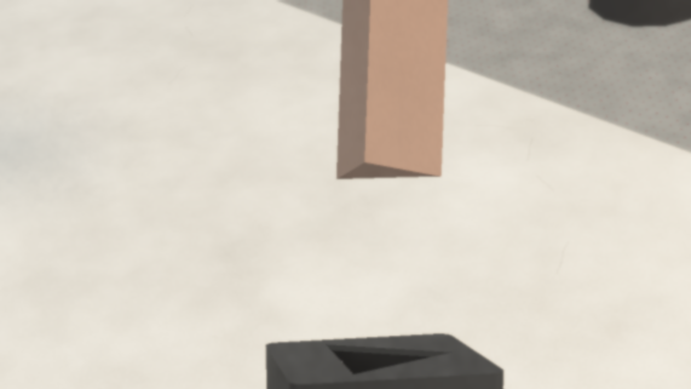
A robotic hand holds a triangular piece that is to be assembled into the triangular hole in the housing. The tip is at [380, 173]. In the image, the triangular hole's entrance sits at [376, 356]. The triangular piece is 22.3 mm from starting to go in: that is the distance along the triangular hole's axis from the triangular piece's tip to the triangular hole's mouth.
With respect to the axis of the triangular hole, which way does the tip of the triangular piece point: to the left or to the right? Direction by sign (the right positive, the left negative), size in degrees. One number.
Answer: -2

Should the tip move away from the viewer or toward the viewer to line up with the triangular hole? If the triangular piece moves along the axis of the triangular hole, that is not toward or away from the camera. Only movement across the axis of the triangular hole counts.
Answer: toward

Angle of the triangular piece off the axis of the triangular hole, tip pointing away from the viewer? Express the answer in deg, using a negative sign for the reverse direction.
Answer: -13
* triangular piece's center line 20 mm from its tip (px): [386, 18]
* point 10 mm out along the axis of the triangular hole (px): [376, 277]
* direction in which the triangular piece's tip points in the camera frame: [-0.04, 1.00, 0.00]
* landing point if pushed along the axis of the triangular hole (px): [380, 341]
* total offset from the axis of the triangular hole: 9 mm
